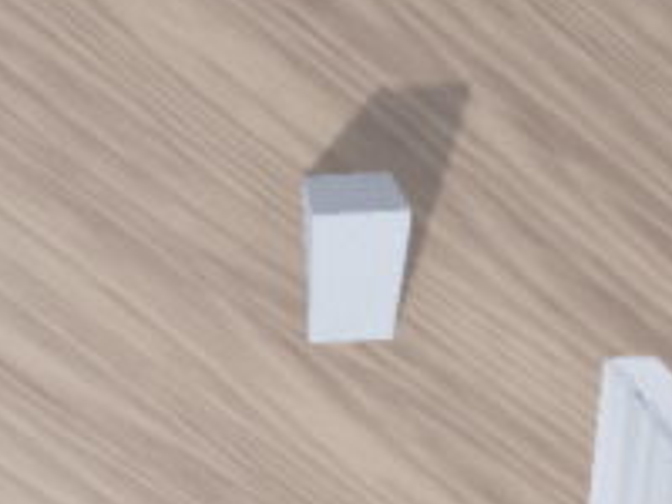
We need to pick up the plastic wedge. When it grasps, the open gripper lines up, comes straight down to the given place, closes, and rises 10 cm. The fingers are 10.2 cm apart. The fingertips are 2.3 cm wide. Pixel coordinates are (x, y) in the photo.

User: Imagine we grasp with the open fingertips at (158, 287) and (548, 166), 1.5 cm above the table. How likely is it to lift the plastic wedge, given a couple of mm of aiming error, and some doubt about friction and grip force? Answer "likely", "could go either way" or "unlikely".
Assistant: likely
